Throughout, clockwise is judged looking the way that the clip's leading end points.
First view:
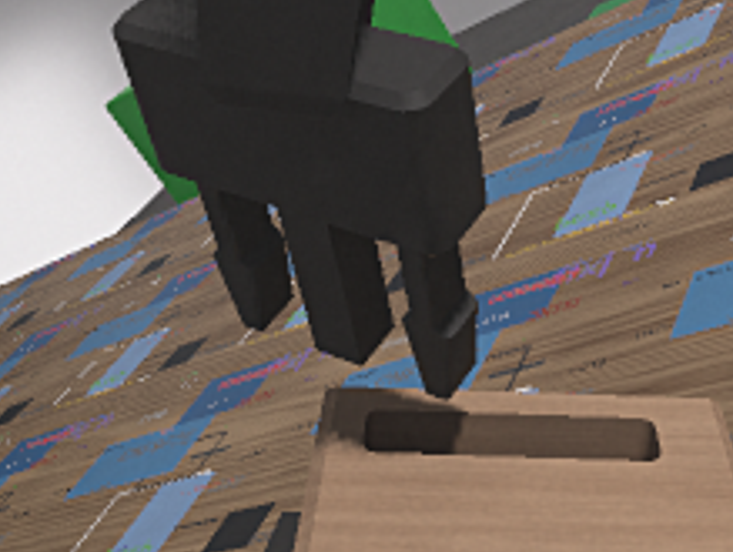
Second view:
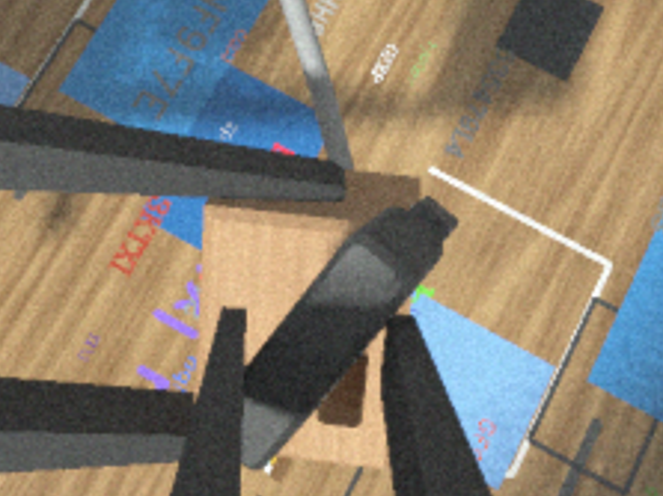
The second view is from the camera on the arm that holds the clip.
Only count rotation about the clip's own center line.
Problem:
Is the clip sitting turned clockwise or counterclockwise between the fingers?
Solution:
Clockwise
